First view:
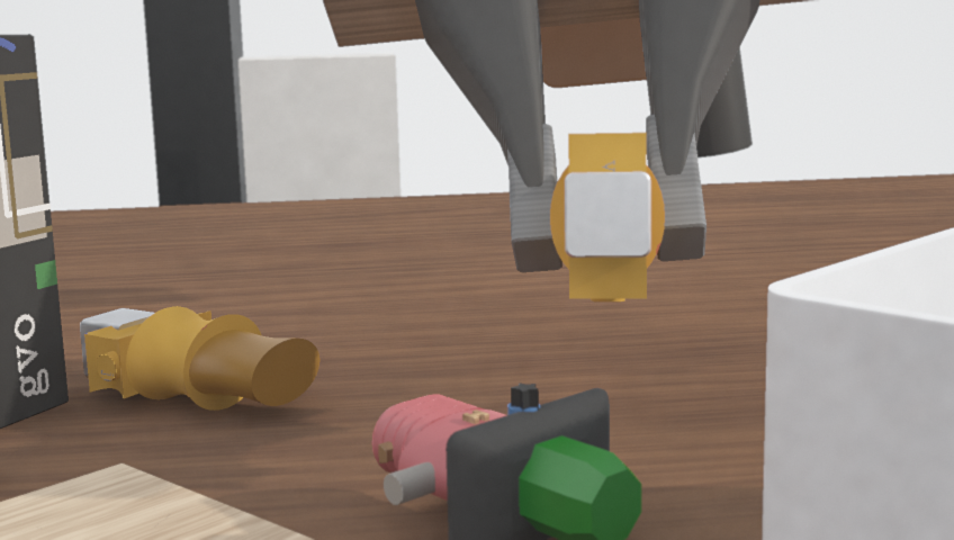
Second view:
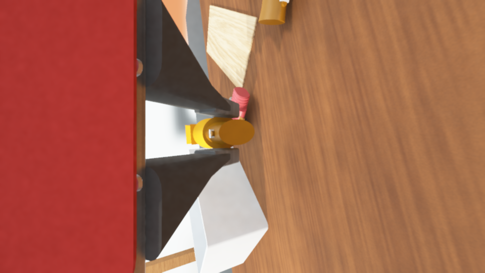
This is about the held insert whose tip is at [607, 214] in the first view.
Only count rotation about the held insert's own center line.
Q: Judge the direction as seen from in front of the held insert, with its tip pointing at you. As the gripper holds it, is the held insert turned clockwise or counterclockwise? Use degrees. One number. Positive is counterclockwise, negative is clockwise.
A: -4
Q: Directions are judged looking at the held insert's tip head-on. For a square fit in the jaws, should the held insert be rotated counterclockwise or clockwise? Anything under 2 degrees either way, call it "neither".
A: counterclockwise
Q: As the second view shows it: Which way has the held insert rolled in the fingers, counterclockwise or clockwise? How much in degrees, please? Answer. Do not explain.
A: counterclockwise, 4 degrees
